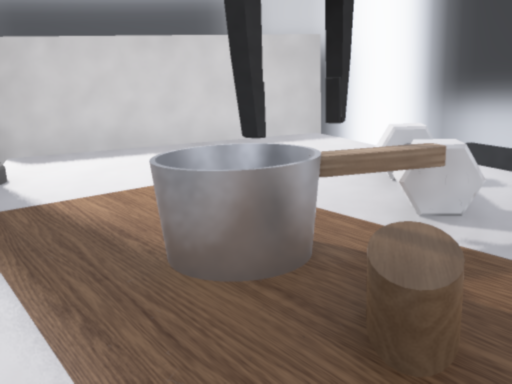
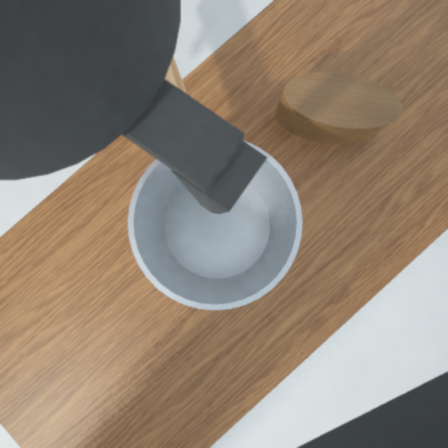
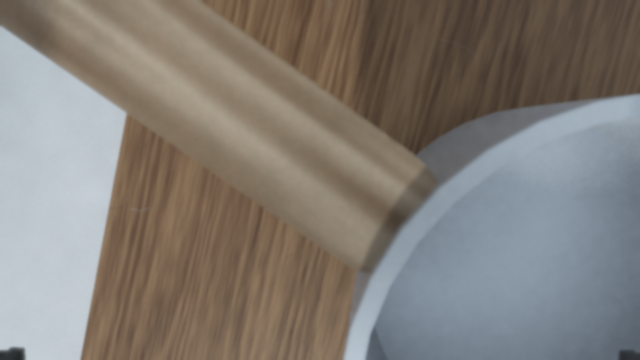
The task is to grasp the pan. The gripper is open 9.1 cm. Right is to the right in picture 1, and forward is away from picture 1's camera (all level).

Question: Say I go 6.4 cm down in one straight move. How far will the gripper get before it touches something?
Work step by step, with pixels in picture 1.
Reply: Path of the gripper's tip: (299, 129) to (300, 215)
Height above the table: 7.8 cm to 1.4 cm
Nothing is in the way.
Answer: All the way
